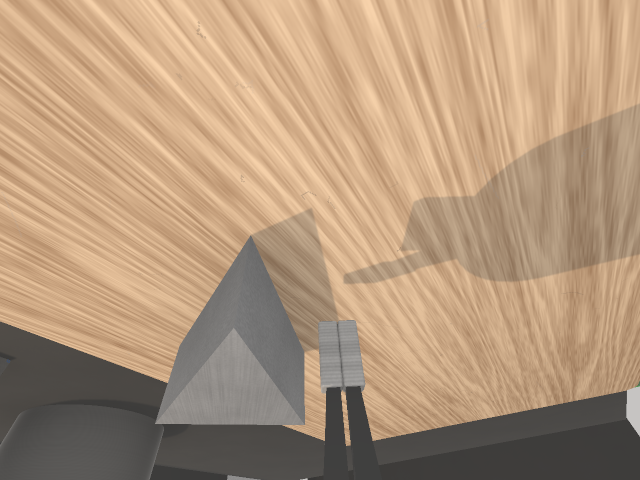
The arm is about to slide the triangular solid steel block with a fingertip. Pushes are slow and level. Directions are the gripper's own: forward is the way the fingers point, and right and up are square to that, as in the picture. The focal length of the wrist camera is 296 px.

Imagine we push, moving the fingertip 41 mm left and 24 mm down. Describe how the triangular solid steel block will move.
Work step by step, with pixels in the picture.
The push goes from [336, 324] to [249, 355].
In the picture, it goes mostly left.
The center of mass is at [240, 357].
The push's line passes through the center of mass.
Pushing left, through the center of mass, slides it with almost no turn.
Answer: It slides along with almost no turn.

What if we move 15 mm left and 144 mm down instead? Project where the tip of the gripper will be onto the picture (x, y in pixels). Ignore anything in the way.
[309, 425]

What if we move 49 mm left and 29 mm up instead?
[199, 286]
